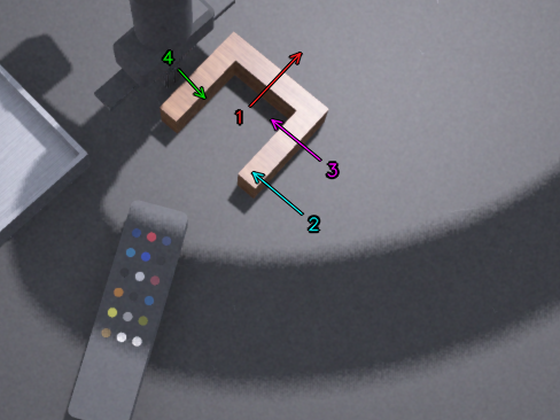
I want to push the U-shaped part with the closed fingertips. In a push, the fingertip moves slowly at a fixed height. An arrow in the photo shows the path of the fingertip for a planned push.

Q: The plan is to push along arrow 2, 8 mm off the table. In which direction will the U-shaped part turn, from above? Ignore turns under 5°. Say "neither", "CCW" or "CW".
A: CW
